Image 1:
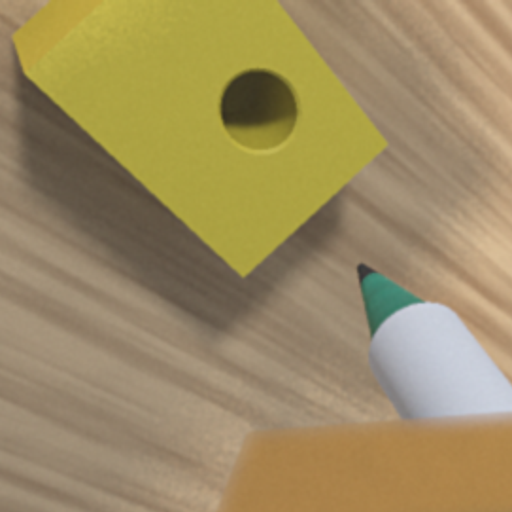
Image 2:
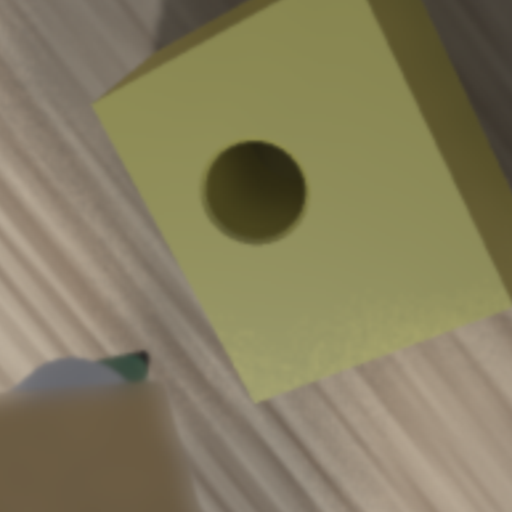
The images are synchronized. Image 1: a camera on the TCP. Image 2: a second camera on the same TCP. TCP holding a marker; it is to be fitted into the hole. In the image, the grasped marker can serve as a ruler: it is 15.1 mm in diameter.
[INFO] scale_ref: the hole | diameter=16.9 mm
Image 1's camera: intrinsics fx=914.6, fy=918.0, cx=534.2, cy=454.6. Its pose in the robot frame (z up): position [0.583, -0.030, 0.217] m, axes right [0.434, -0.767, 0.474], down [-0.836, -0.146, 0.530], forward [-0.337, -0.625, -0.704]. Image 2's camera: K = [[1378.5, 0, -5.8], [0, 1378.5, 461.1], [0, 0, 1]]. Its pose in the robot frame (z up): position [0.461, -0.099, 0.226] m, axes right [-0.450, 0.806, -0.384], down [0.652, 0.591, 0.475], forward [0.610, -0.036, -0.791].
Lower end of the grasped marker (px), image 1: (360, 267)
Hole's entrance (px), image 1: (260, 112)
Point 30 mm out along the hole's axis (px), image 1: (300, 153)
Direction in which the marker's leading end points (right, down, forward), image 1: [-0.47, -0.62, 0.63]
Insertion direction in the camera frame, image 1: [-0.47, -0.53, 0.70]
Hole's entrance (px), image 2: (254, 191)
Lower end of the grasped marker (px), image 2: (143, 356)
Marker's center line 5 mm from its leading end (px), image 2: (131, 369)
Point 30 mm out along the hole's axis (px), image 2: (206, 256)
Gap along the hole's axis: 74.5 mm
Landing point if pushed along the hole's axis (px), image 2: (280, 166)
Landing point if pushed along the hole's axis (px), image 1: (246, 137)
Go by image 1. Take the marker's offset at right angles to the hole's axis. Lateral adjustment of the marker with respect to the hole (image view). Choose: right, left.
Right
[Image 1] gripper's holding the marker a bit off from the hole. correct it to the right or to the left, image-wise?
to the right
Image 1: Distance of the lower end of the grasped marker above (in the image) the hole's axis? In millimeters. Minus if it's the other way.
-4.8
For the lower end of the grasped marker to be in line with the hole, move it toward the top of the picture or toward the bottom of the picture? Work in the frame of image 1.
Up
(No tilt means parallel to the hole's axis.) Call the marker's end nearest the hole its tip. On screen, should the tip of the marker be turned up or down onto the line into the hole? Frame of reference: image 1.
down
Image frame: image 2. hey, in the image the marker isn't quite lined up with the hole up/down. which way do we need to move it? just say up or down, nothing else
down
